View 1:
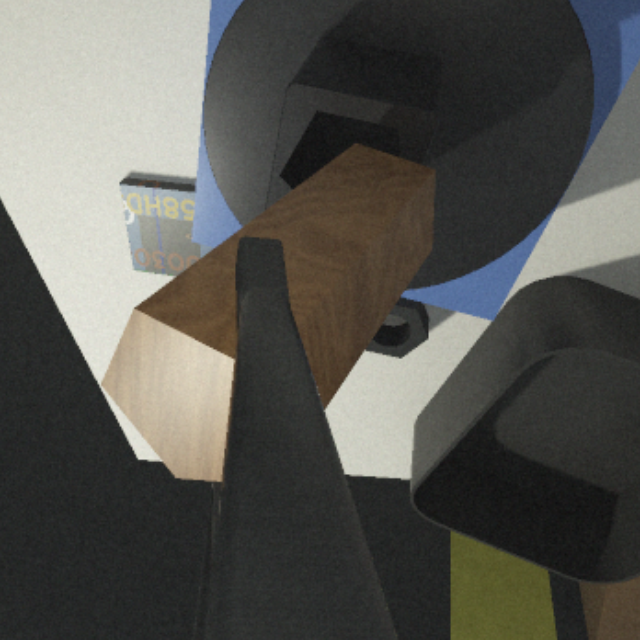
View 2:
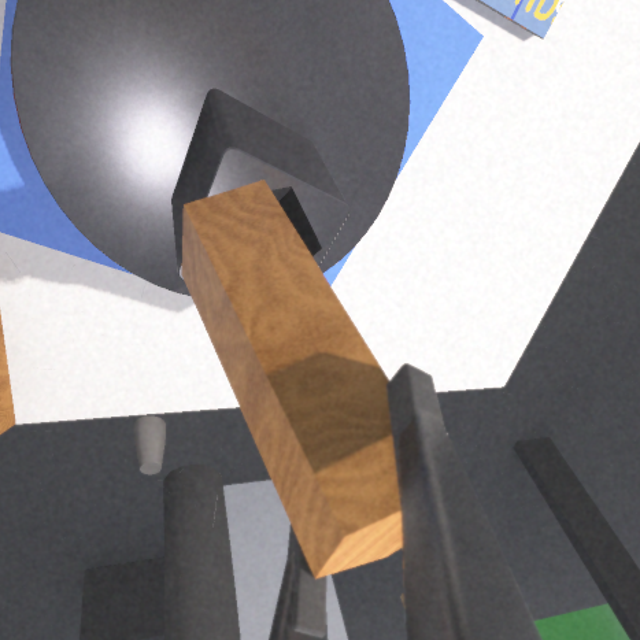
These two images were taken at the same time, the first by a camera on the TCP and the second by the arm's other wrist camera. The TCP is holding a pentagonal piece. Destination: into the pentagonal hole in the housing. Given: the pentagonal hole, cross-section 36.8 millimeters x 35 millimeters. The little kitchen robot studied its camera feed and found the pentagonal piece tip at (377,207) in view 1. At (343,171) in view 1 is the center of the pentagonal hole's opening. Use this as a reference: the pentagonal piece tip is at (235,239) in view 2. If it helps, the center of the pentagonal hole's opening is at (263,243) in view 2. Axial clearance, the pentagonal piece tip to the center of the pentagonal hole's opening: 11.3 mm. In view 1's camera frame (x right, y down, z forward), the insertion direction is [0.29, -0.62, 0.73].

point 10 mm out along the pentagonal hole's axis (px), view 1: (338,186)
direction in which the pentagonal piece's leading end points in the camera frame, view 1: [0.52, -0.49, 0.70]
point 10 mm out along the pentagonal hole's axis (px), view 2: (269,260)
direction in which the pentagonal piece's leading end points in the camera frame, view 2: [-0.43, -0.80, 0.43]
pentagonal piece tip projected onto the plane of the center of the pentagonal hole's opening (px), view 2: (231,220)
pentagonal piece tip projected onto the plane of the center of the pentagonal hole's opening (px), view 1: (381,189)
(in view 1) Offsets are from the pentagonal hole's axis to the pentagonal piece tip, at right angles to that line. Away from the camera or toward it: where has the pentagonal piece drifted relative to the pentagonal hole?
Away from it
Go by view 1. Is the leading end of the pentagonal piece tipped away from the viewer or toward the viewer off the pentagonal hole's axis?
away
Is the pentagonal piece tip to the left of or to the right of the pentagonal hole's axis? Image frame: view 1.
right
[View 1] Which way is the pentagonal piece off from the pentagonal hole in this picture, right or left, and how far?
Right, 12.0 mm
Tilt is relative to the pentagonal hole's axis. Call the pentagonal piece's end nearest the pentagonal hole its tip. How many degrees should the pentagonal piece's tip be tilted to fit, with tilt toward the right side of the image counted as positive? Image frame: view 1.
-15°
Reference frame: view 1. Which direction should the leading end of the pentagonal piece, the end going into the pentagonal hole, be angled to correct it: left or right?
left
